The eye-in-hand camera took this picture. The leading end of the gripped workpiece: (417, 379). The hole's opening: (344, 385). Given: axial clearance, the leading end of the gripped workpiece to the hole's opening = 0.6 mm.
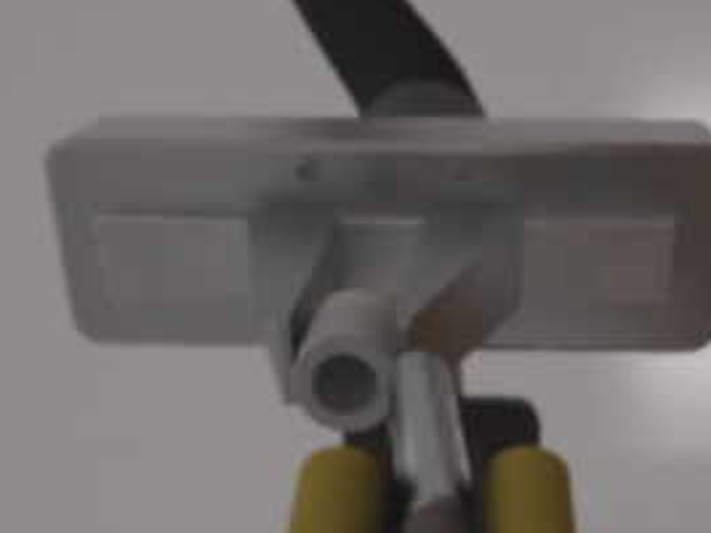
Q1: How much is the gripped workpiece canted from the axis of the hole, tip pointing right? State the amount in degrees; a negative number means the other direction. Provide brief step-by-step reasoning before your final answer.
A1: Tip at (417, 379)
50 mm back along its center line: (438, 531)
If it were straight, that would be at (398, 531)
The difference has a component of 39.5 px right
At about 7.68 px/mm, that's 39.5 / 7.68 = 5.1 mm
Its tail end leans asin(5.1 / 50) = 6° that way, so its tip points left
=> -6
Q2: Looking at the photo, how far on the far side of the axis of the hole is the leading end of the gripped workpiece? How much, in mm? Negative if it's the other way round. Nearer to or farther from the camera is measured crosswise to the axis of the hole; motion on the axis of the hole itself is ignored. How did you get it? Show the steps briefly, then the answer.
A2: Tip at (417, 379), hole at (344, 385)
Gap along the axis ≈ 0.6 mm
Pushed straight in, it lands at (418, 377)
Its miss has a component of 22.1 px towards the camera
Scale that way ≈ 5.37 px/mm
Offset = 22.1 / 5.37 = 4.1 mm
=> -4.1
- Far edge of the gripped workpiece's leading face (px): (412, 403)
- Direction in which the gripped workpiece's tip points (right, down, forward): [-0.10, -0.46, 0.88]
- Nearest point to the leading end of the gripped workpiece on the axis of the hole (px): (344, 386)
